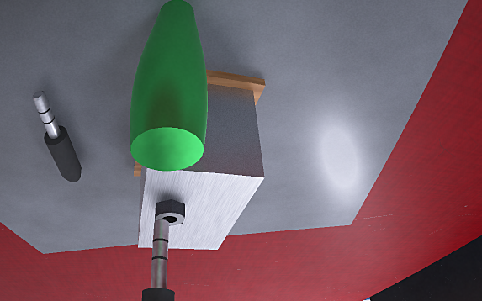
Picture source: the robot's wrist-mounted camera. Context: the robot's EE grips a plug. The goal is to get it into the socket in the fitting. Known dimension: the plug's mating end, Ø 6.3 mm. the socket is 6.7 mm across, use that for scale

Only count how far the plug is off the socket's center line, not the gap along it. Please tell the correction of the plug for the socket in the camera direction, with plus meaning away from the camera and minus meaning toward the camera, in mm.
+2 mm
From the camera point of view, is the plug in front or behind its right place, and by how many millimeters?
In front, 2 mm
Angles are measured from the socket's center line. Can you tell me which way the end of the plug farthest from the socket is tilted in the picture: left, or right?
Left
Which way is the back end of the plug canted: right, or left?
It's canted left.
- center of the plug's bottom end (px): [161, 220]
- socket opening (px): [169, 219]
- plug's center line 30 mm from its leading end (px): [158, 292]
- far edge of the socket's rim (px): [169, 222]
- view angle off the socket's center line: 64°
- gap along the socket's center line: 2 mm
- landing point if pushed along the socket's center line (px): [161, 217]
